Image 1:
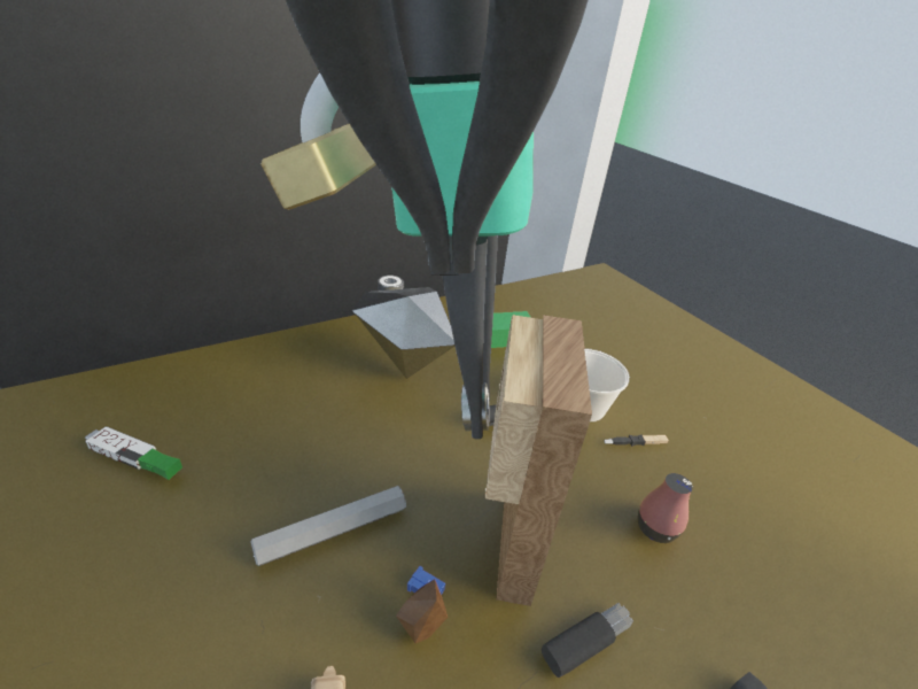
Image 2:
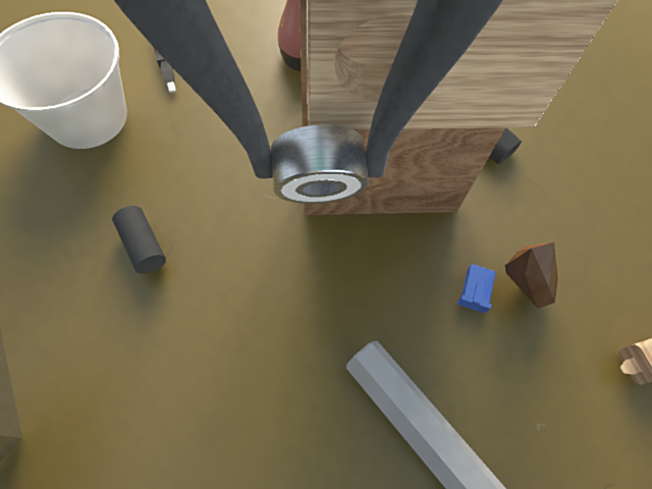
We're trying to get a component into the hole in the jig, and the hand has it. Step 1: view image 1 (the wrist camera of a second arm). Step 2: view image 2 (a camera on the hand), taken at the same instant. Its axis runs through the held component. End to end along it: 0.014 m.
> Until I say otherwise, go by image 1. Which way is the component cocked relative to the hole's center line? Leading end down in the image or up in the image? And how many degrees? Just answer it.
Up, 11°
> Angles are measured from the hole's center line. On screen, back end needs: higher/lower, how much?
Higher, 11°
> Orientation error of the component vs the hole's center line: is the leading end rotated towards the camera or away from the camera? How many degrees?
Towards, 6°
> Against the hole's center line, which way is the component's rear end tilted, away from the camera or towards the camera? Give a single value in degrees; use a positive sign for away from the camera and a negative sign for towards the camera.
6
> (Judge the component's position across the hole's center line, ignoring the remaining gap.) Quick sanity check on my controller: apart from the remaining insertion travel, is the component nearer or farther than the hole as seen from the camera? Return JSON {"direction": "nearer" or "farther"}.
{"direction": "farther"}
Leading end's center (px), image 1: (487, 406)
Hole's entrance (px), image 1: (499, 391)
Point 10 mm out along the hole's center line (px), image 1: (481, 388)
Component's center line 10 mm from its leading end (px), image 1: (471, 407)
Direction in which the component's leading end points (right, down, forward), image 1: [0.99, -0.06, -0.15]
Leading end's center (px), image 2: (317, 146)
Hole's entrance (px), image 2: (390, 62)
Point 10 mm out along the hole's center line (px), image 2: (393, 92)
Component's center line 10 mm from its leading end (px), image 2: (320, 177)
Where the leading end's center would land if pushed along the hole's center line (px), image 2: (317, 132)
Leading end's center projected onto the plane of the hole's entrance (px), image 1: (495, 408)
